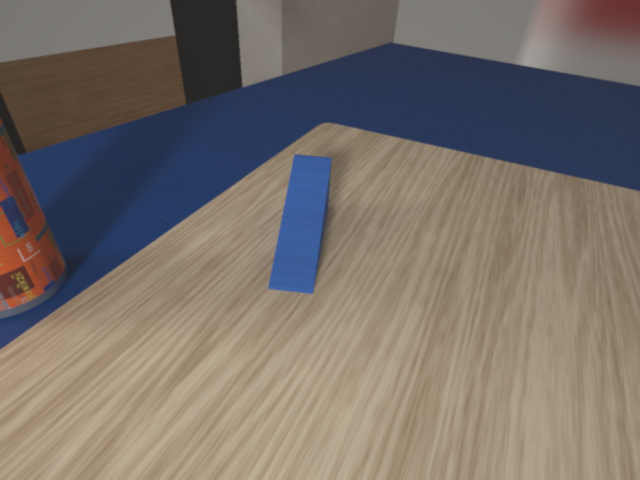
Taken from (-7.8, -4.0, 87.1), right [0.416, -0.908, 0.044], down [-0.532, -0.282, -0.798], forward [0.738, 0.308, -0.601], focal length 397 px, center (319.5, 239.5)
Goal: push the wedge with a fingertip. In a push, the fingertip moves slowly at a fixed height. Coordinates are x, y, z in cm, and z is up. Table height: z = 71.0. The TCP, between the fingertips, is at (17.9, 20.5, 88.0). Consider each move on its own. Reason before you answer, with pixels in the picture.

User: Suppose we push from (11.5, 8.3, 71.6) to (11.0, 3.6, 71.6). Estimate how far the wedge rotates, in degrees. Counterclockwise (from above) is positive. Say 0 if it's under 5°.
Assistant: Center of mass: (305, 215)
Path: (264, 220) to (324, 243)
Looking along the push, its line passes 0.9 cm right of the center of mass.
Pushing on the right turns it counterclockwise.
Answer: 43

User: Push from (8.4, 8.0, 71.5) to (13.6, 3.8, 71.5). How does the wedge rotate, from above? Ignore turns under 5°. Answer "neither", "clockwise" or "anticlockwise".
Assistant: Center of mass: (305, 215)
Path: (243, 246) to (336, 223)
Looking along the push, its line passes 0.4 cm right of the center of mass.
The fingertip meets that side 33° from head-on, so it slides along it, and the force ends up right of the center of mass.
That turns it counterclockwise.
Answer: anticlockwise
